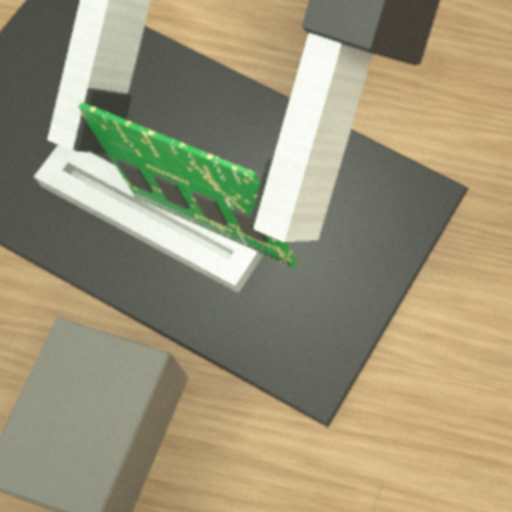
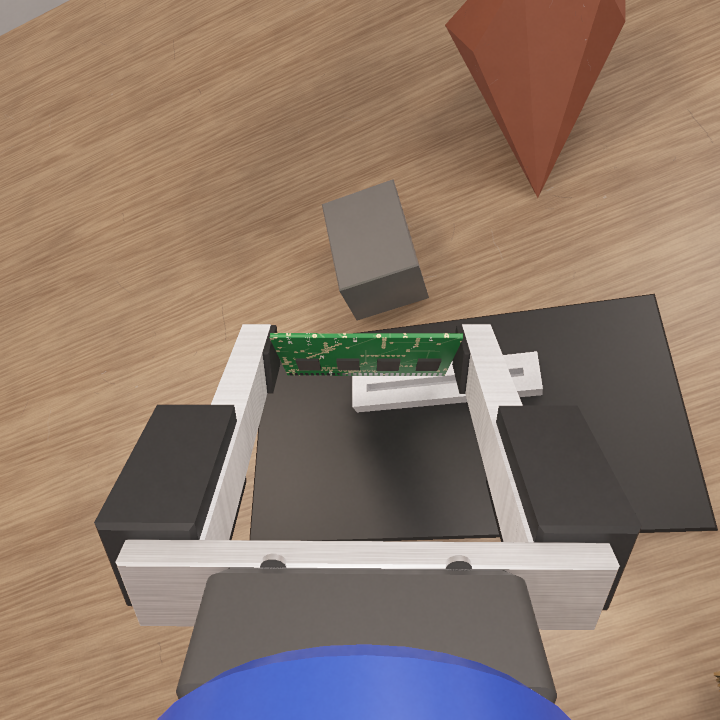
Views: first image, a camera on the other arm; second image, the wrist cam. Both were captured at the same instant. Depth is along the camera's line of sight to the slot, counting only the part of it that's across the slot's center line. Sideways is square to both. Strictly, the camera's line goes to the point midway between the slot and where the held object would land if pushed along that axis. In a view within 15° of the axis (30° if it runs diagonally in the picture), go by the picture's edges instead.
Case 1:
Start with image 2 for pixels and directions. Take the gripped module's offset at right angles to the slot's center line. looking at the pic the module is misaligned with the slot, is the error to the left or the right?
to the left
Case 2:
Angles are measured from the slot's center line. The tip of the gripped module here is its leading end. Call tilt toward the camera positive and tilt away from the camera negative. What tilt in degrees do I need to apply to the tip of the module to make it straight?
+12°
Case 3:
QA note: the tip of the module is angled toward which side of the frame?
Left
